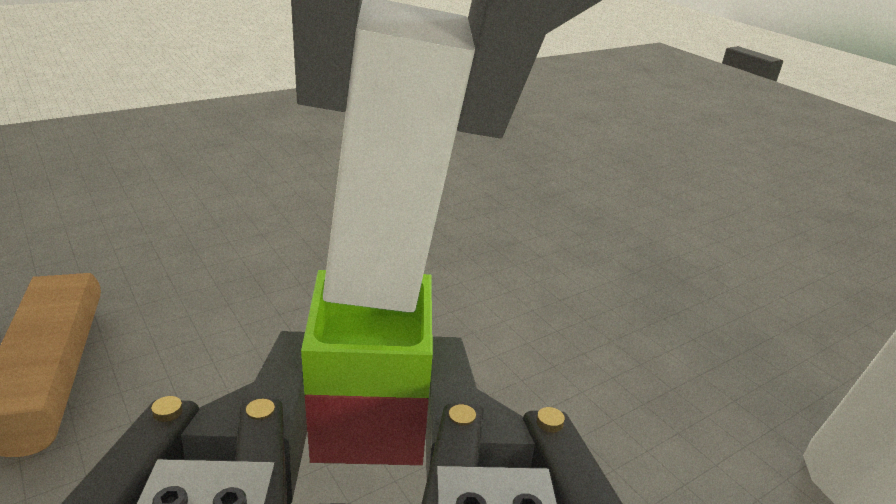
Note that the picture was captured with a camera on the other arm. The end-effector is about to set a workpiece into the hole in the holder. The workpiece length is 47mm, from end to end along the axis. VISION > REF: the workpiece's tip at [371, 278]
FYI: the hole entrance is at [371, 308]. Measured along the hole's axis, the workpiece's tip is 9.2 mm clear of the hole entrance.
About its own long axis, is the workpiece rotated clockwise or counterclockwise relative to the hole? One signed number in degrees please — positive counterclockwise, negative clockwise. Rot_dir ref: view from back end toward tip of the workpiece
1
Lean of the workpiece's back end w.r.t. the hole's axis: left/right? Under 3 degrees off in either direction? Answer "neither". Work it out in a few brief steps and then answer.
Tip at [371, 278]
30 mm back along its center line: [397, 128]
If it were straight, that would be at [373, 126]
The difference has a component of 24.8 px right
At about 6.48 px/mm, that's 24.8 / 6.48 = 3.8 mm
Its back end leans asin(3.8 / 30) = 7° that way, so its tip points left
Answer: right
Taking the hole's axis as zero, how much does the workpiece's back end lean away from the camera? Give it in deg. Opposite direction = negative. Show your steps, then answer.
If it were straight, the workpiece would be seen about 51° from end-on
It's seen about 52° from end-on
Its back end leans 52 - 51 = 1° away from the camera, so its tip points towards the camera
Answer: 1
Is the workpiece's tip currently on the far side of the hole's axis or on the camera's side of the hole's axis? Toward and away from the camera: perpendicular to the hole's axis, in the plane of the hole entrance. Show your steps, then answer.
Tip at [371, 278], hole at [371, 308]
Gap along the axis ≈ 9.2 mm
Pushed straight in, it lands at [371, 316]
Its miss has a component of 8.4 px towards the camera
Scale that way ≈ 3.49 px/mm
Offset = 8.4 / 3.49 = 2.4 mm
Answer: camera's side
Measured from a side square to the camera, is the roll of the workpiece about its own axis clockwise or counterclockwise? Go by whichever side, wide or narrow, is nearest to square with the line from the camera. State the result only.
counterclockwise
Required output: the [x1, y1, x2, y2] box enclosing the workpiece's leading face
[322, 246, 415, 313]
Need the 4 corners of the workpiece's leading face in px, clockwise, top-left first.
[331, 246], [414, 258], [415, 313], [322, 301]
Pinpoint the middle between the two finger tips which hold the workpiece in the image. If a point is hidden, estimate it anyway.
[402, 100]
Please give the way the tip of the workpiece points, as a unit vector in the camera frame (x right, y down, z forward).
[-0.20, 0.80, 0.56]
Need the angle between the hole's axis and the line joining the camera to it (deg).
49 degrees
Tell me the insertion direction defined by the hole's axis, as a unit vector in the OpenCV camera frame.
[-0.07, 0.81, 0.59]
